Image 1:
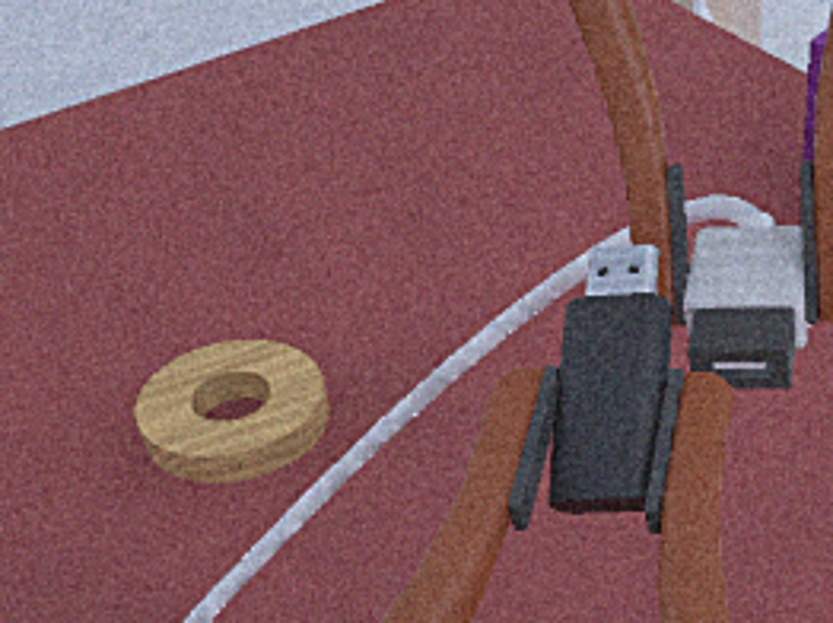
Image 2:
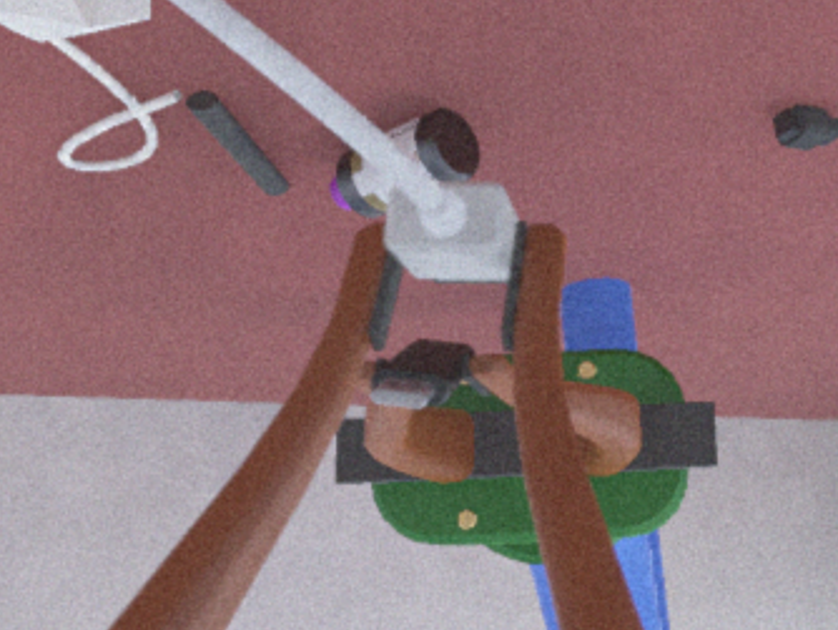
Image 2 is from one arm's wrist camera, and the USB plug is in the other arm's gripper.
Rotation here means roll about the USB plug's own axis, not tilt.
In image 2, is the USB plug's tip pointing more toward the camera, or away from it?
toward
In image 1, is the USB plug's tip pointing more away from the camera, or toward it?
away
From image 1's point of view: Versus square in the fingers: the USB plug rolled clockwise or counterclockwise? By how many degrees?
9.0° counterclockwise
